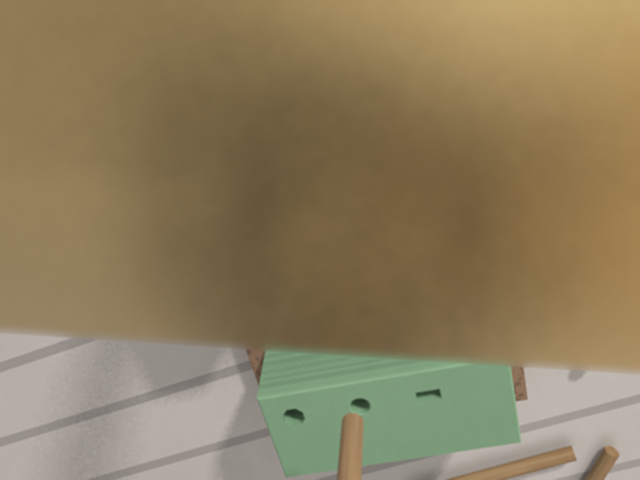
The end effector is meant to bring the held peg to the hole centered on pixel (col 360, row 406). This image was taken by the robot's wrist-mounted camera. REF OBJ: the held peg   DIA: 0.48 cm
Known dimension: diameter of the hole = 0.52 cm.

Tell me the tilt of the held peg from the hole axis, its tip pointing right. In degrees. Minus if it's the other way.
2
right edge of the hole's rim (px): (370, 406)
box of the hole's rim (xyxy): [350, 398, 370, 414]
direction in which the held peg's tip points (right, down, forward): [0.09, -0.37, 0.92]
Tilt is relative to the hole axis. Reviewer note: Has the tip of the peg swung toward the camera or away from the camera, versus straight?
The tip has swung 5° away from the camera.
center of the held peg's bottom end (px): (352, 421)
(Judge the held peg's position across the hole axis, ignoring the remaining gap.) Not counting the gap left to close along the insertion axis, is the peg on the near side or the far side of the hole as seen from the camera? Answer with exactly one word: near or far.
near
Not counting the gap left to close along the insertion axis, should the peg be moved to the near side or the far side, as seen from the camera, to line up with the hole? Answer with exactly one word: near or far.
far
